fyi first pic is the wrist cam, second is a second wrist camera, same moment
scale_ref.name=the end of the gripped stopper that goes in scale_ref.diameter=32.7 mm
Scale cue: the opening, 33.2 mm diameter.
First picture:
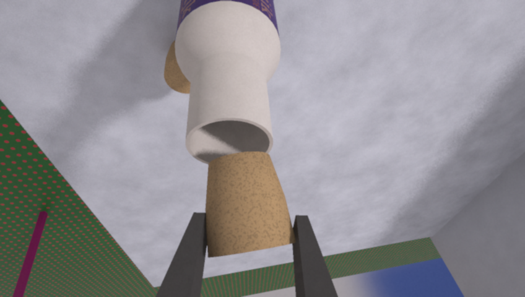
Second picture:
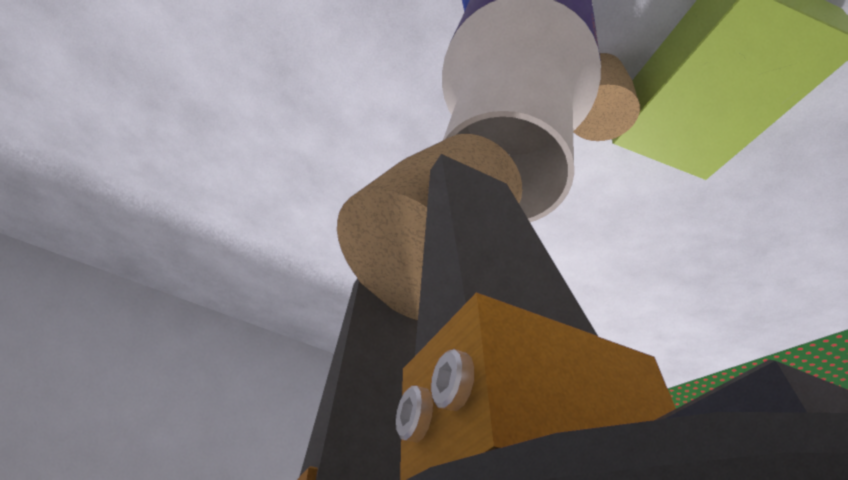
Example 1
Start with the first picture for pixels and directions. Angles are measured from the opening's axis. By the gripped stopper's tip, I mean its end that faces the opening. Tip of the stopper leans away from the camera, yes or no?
No
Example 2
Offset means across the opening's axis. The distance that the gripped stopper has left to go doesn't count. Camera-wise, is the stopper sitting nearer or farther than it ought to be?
farther
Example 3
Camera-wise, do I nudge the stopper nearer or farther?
nearer
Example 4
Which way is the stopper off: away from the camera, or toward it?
away
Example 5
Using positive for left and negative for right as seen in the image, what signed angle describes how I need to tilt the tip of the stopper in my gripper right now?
-6.6°
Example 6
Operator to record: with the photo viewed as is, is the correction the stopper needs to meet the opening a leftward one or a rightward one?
Leftward
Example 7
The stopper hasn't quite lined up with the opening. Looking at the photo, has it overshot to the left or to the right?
It has overshot to the right.
